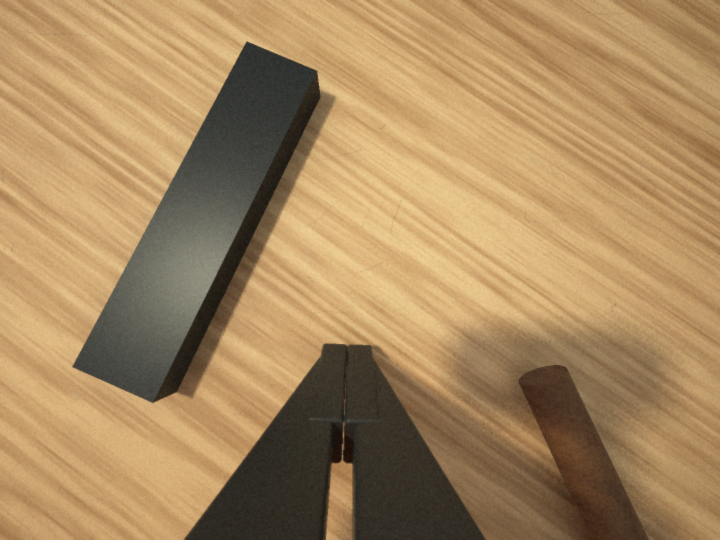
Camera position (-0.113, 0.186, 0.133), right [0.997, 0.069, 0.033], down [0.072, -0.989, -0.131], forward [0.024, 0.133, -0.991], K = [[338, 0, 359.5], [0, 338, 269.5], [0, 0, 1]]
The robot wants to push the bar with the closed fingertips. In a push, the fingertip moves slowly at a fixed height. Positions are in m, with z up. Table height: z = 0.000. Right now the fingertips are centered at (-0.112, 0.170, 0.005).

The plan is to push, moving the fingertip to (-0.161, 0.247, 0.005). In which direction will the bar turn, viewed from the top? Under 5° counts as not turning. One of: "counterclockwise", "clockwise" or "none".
counterclockwise

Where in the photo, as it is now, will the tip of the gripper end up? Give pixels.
(238, 153)

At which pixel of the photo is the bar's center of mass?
(212, 214)

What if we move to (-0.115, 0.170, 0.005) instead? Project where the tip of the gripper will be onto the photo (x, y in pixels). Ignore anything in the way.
(338, 359)
